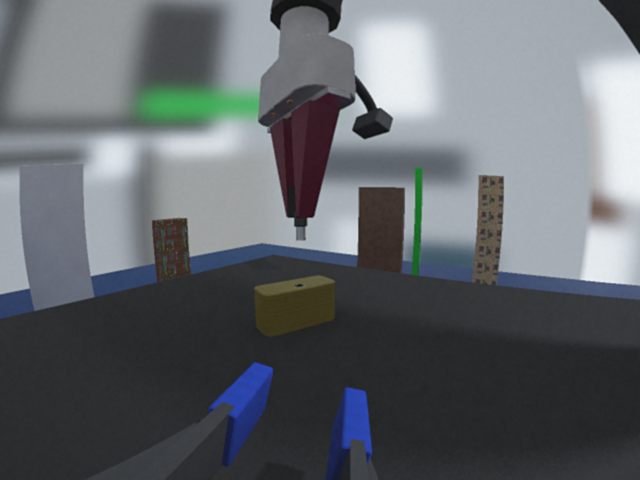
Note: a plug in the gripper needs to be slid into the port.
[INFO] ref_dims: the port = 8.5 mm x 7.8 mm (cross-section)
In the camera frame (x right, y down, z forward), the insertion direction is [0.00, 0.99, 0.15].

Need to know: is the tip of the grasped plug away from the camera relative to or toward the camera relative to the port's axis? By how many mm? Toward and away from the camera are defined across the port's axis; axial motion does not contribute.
Hard to tell from this view: probably between 5.0 mm toward and 8.0 mm away. A closer look or another angle would help.
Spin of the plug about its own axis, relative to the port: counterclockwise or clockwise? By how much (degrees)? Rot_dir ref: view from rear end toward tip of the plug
Hard to tell from this view: somewhere between 29° clockwise and 21° counterclockwise. A closer look or another angle would help.
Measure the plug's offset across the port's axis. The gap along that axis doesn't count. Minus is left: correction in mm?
-1.9 mm
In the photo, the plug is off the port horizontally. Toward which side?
The right side
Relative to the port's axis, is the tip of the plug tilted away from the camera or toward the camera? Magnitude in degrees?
Unclear from this view: somewhere between 28° toward and 0°. I'd look again from closer, or from another side.
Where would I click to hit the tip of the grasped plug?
(301, 240)
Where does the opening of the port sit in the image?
(299, 285)
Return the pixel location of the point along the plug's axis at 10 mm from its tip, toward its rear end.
(300, 228)
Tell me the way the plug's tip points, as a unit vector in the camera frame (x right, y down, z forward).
[0.02, 1.00, 0.01]
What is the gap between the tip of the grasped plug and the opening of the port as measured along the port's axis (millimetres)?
41.0 mm
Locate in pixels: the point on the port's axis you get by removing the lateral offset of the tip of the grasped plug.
(298, 240)
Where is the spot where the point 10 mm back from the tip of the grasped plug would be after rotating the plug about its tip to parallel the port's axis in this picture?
(300, 229)
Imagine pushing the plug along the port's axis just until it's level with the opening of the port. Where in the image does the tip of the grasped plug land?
(301, 285)
